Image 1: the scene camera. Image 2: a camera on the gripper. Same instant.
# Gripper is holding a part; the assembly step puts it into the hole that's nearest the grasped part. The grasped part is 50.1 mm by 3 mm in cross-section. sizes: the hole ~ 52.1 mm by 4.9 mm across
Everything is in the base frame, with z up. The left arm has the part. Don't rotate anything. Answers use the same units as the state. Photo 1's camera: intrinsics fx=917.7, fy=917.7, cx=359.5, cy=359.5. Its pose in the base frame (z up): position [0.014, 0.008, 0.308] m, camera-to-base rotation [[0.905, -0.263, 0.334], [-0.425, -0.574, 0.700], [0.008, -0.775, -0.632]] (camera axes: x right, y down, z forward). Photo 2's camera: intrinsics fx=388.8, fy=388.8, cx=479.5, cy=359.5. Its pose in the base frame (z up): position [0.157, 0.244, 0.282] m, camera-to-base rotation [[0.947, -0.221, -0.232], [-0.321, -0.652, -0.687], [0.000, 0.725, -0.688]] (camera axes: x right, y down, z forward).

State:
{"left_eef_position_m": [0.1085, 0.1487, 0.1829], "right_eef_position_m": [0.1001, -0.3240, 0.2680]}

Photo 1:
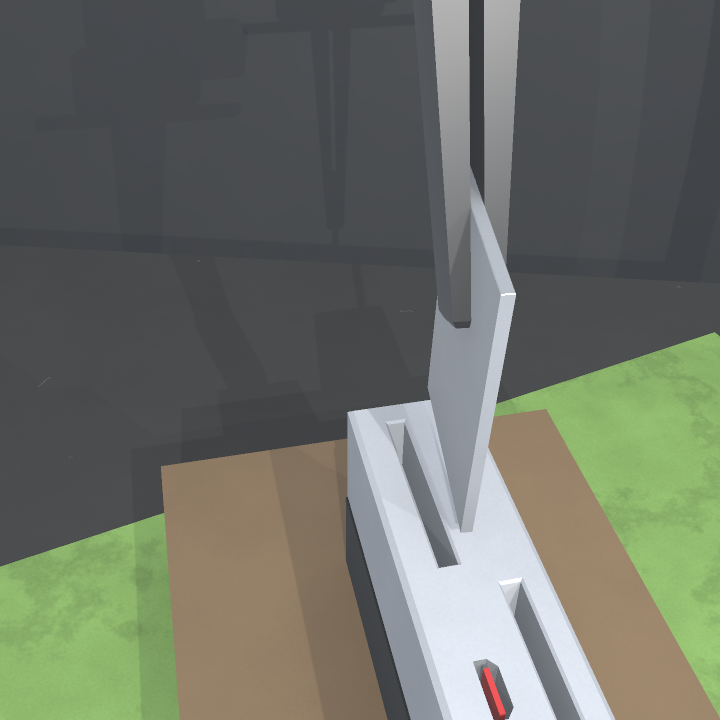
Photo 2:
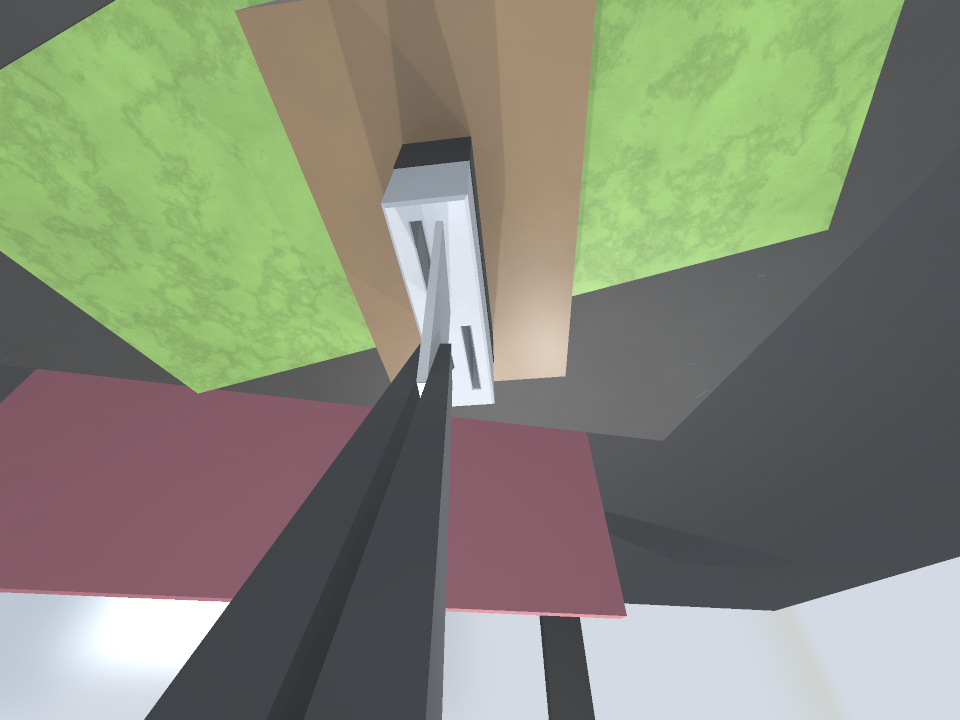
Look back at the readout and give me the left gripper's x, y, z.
[0.1085, 0.1487, 0.1829]
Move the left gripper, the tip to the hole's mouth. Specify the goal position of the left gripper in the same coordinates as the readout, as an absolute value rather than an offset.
[0.0989, 0.1460, 0.1772]
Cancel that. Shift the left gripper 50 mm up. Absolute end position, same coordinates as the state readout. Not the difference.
[0.1085, 0.1487, 0.2329]
